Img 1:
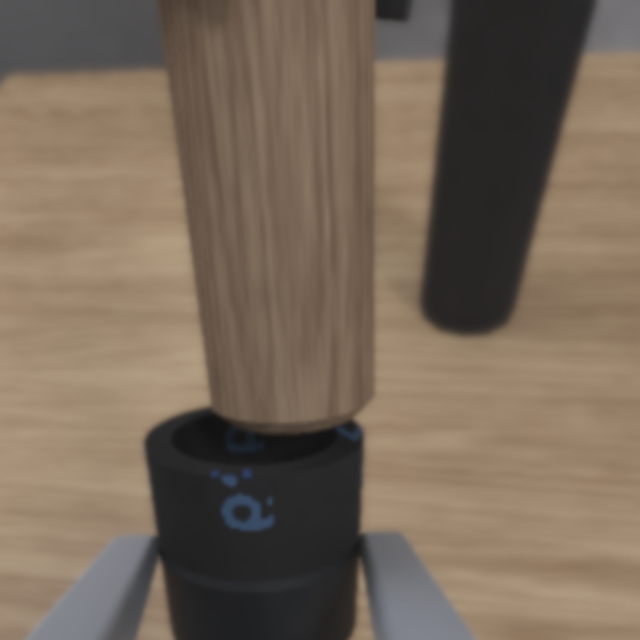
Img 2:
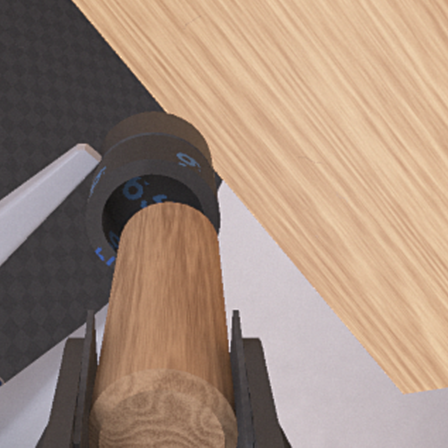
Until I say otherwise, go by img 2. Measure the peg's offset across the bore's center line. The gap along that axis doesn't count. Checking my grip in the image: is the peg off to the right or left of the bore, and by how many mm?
Right, 3.8 mm

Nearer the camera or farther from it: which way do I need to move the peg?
Nearer the camera.

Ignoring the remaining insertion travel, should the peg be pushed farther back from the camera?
No.

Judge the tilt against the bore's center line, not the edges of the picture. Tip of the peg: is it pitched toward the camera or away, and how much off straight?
Away, 2°

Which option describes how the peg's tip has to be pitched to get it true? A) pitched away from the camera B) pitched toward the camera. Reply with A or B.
B

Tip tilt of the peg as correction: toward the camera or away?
As correction, the tip should be tilted 2° toward the camera.
